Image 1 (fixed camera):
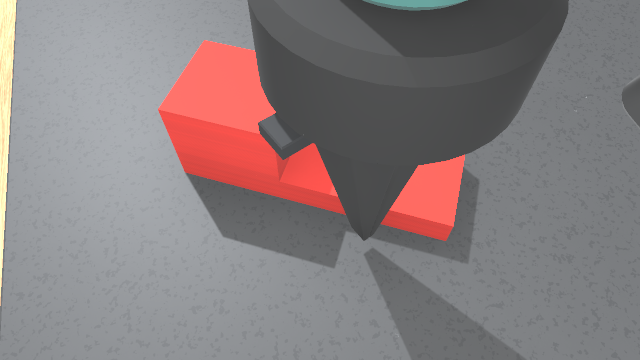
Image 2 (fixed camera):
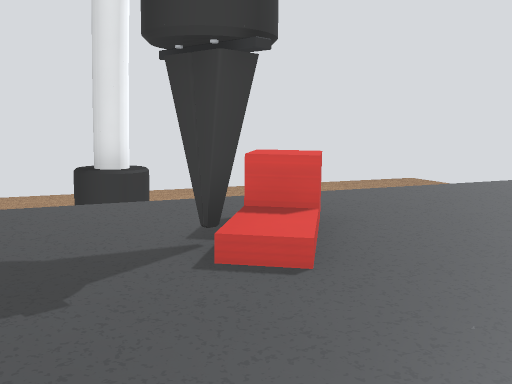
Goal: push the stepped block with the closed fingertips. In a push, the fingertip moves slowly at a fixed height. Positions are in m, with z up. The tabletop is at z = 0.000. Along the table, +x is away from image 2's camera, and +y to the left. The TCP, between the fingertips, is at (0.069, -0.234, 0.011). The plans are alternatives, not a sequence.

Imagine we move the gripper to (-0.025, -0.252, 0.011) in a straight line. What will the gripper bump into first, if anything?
The stepped block

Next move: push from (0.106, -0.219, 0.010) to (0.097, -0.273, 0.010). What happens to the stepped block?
It slides, and turns counterclockwise by about 20° (seen from above).

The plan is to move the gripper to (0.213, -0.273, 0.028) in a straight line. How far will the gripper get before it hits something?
About 0.048 m

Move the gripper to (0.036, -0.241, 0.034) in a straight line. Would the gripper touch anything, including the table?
No.

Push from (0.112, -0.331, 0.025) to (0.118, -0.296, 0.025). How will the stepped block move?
It slides along with almost no turn.

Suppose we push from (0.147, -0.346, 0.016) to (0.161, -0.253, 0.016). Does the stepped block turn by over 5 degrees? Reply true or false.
true
